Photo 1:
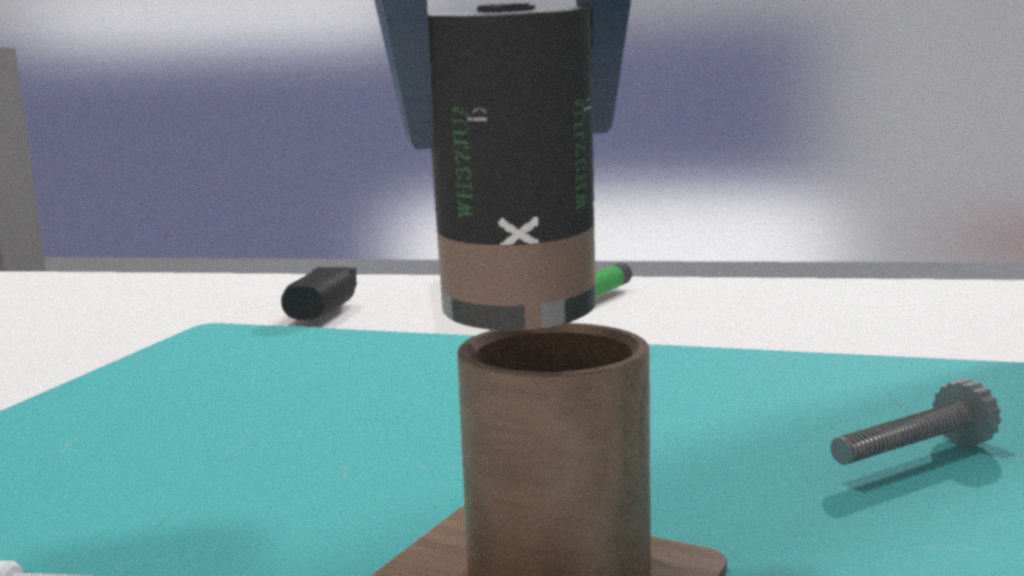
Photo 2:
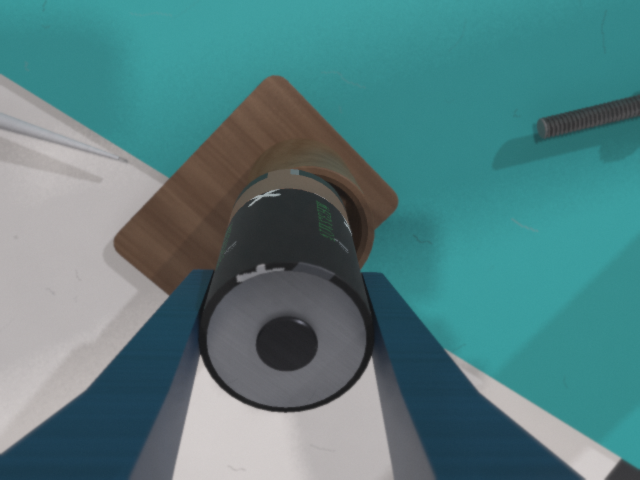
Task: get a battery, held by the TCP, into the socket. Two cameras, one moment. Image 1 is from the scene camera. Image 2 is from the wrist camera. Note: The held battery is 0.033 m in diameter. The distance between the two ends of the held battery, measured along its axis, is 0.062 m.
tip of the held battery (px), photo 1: [519, 306]
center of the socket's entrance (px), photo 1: [552, 346]
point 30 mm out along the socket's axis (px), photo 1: [549, 205]
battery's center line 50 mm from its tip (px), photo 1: [508, 68]
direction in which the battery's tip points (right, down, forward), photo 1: [0.05, 0.95, 0.29]
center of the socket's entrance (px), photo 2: [307, 233]
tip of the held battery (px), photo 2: [289, 225]
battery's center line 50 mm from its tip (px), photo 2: [287, 313]
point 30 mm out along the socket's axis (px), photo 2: [313, 270]
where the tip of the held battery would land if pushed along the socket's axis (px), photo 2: [288, 217]
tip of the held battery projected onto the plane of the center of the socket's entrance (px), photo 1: [520, 342]
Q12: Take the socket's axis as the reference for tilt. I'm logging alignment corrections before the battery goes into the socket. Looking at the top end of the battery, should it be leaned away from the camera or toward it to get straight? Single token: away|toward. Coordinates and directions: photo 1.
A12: away
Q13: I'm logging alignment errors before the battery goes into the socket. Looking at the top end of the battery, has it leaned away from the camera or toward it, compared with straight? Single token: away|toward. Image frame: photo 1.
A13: toward
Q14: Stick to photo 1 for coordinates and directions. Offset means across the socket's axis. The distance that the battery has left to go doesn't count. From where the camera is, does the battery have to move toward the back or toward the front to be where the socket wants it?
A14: front
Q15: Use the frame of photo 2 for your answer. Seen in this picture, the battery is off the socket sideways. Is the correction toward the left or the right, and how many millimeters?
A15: Toward the right, 4.9 mm
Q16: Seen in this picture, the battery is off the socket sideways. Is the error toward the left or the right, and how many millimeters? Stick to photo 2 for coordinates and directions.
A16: Toward the left, 4.9 mm
